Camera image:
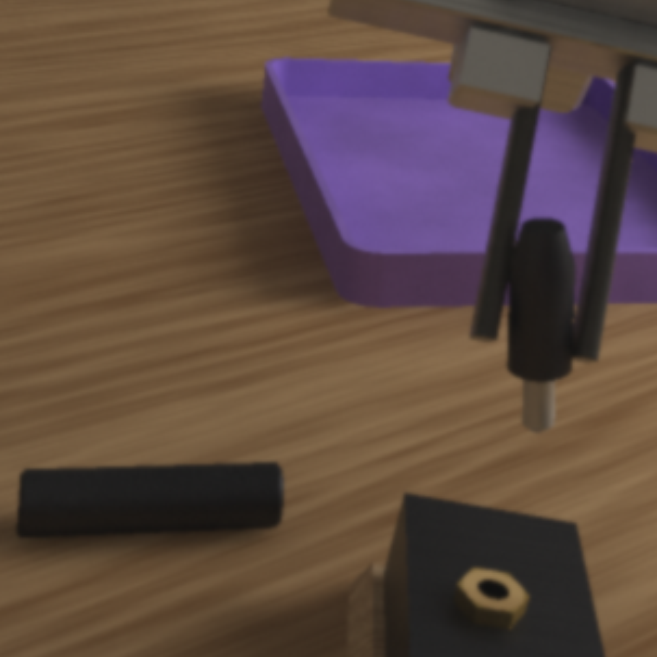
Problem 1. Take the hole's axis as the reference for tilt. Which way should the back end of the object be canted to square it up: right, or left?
It should be canted right.

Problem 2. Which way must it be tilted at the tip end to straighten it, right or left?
left

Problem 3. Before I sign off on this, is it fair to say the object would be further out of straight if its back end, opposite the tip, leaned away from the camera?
No
